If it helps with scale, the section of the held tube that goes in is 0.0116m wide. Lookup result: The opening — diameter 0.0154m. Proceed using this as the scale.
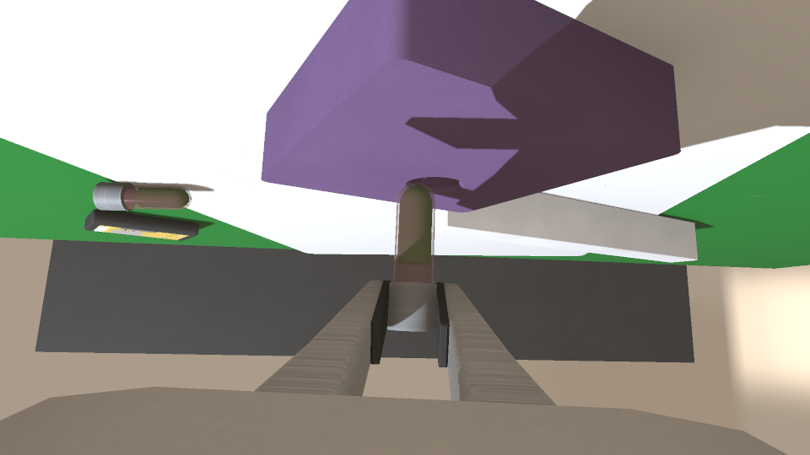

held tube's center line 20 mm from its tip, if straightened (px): (415, 249)
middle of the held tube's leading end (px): (416, 183)
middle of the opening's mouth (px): (434, 185)
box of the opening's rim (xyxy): [410, 178, 460, 191]
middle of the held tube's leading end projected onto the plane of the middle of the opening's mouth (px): (416, 183)
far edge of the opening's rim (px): (434, 191)

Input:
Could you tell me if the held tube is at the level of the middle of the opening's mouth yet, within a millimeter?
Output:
yes
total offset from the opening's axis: 5.8 mm
